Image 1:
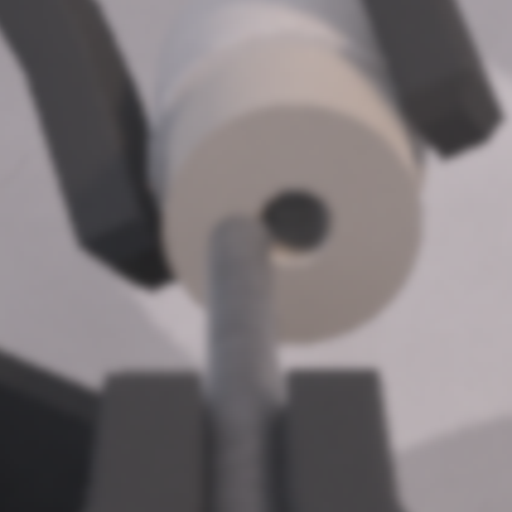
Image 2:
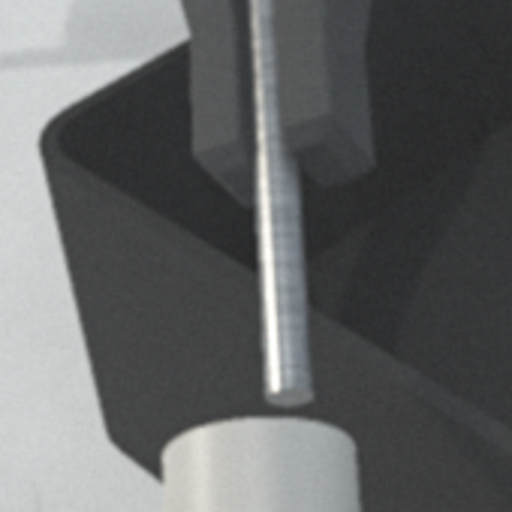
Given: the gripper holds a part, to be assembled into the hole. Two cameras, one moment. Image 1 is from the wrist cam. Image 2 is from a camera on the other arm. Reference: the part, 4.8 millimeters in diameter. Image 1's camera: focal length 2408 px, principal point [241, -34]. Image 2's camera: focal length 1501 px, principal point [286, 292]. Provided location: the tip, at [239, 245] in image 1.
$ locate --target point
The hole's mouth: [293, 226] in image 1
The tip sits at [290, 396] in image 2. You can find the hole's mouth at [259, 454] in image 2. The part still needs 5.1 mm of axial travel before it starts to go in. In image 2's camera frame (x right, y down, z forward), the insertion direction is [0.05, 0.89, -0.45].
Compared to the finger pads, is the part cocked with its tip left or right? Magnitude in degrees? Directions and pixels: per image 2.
0.0°

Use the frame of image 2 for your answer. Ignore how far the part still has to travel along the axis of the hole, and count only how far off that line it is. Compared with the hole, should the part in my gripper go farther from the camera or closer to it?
It should go farther from the camera.
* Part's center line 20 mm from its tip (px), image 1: [241, 363]
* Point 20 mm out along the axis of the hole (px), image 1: [302, 338]
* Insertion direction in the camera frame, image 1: [-0.01, -0.27, 0.96]
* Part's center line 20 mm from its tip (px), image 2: [280, 223]
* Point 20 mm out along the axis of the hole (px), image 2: [250, 276]
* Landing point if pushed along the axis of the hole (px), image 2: [293, 444]
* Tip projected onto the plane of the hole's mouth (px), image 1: [239, 219]
